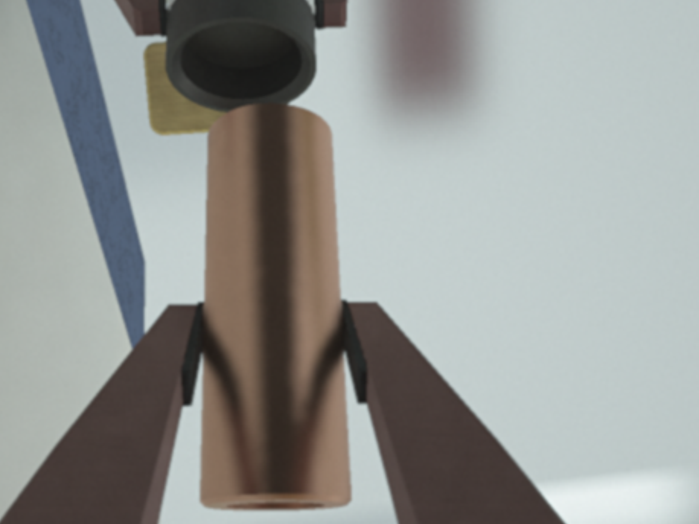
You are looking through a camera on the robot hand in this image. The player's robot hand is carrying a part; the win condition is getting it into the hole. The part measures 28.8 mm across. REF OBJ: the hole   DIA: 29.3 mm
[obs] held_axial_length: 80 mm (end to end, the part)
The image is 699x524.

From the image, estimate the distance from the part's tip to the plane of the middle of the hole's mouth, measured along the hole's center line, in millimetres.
19.2 mm

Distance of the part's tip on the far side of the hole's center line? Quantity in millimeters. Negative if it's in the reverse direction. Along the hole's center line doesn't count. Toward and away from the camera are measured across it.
0.5

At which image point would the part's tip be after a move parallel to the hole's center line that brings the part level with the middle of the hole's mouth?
(268, 71)

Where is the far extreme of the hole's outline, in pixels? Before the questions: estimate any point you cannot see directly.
(242, 105)

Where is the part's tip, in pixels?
(269, 139)

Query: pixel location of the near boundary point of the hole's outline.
(239, 28)

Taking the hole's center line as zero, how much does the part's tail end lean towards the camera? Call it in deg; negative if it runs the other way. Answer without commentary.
0

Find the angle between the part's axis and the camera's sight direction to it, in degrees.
58 degrees

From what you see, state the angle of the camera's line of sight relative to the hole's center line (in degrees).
52 degrees

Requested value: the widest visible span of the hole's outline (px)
122 px

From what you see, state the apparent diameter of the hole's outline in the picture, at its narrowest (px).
77 px

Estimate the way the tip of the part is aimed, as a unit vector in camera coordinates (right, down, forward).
[-0.01, -0.93, 0.38]

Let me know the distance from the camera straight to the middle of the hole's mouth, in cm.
18.1 cm
